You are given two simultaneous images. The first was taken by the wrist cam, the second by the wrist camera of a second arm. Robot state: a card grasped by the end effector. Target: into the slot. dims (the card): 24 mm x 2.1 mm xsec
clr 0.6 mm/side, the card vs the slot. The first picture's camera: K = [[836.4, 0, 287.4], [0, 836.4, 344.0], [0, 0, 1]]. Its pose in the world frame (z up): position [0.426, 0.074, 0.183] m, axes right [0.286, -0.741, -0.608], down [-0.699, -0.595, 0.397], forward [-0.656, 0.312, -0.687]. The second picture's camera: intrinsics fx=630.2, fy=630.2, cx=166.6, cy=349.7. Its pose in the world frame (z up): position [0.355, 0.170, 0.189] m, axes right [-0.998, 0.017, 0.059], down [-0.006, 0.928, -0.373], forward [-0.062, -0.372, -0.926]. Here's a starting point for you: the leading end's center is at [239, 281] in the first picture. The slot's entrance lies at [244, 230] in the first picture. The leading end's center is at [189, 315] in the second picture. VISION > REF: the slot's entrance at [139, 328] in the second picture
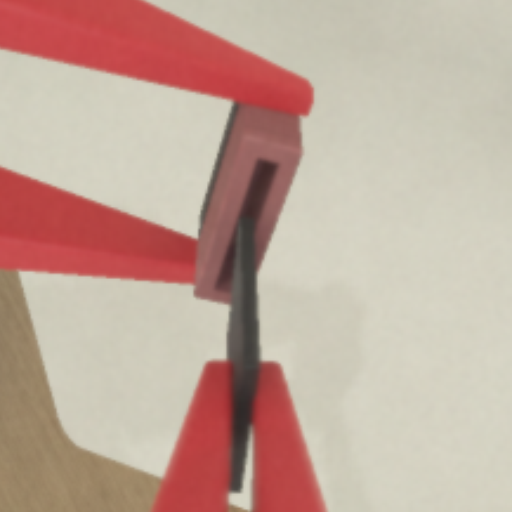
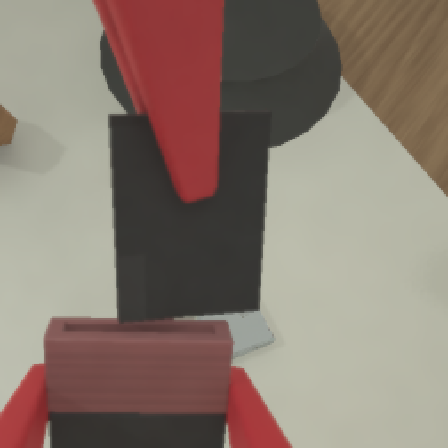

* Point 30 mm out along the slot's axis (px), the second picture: [142, 140]
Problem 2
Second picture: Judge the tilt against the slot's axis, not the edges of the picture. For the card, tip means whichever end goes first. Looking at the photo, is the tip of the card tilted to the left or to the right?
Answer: To the right.
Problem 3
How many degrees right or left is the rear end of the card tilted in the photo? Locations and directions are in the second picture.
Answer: 2° left.
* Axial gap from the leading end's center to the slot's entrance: 1.9 mm
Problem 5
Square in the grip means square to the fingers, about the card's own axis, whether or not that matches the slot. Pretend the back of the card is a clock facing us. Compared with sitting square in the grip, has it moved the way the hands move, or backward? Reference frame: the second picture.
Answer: It has moved the way the hands move, 5°.
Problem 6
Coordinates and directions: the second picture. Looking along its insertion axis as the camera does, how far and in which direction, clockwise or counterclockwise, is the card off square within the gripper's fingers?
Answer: It's 5° clockwise off square in the fingers.
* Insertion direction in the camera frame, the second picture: [-0.03, 0.89, 0.45]
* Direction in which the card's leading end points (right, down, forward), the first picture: [-0.06, -0.67, 0.74]
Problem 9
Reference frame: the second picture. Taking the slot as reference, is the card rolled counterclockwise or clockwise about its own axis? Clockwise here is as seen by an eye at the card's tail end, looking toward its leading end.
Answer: Counterclockwise
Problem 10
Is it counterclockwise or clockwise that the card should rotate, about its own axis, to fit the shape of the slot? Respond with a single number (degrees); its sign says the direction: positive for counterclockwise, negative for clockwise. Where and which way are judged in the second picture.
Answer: -10
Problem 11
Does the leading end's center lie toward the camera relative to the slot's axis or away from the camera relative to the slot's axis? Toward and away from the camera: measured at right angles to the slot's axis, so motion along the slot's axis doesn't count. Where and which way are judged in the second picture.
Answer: Away
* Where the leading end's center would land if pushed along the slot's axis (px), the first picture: [239, 274]
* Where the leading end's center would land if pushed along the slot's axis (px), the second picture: [188, 325]
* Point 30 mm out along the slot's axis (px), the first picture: [242, 373]
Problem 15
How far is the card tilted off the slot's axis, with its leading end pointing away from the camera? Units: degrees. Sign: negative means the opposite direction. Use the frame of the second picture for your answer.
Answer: -1
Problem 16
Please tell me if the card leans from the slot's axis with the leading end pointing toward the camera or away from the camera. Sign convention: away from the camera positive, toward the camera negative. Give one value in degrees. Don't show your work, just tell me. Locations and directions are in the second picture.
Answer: -1
